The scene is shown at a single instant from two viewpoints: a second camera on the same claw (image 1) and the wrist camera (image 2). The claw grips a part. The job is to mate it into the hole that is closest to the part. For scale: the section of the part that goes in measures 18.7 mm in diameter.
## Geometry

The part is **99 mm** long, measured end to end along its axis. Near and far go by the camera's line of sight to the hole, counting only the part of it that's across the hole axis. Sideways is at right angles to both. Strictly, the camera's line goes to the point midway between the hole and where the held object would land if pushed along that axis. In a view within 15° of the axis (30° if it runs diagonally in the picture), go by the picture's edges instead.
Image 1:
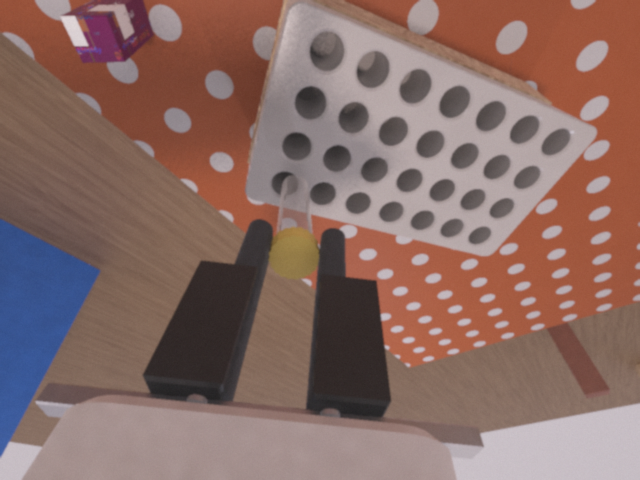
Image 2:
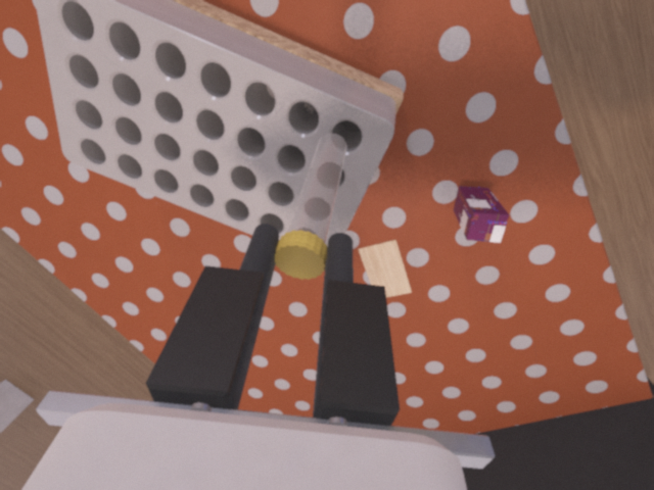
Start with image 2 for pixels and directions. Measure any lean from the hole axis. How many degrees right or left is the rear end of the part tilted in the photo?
5° right.
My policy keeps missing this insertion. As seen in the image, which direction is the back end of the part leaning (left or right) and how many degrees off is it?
Right, 5 degrees
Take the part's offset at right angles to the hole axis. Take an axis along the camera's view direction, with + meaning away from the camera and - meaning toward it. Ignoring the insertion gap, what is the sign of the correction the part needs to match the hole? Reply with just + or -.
-
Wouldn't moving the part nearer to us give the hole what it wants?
Yes
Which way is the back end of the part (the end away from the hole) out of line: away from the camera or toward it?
Away from the camera
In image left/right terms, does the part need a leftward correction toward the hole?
No
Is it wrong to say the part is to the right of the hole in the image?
Yes
